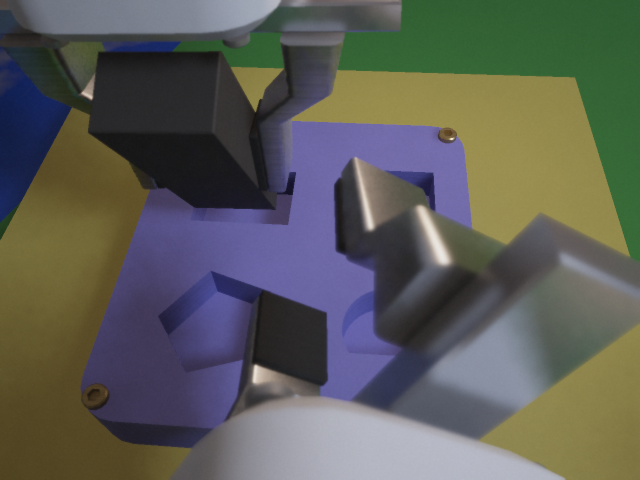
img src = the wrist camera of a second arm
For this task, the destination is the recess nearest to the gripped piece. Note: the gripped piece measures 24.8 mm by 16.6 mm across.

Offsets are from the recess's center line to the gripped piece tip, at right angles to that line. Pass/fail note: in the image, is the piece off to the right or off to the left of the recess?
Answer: Off to the left

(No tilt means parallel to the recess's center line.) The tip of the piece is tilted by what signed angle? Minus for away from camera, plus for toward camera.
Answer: -25°

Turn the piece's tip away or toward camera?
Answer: toward

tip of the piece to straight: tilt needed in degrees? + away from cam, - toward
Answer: -25°

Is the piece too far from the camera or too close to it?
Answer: Too close to the camera, by 4.1 mm.

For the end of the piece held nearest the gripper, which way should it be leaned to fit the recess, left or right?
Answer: right

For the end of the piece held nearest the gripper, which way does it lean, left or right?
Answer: left

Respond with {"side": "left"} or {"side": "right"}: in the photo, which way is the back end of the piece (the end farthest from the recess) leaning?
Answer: {"side": "left"}
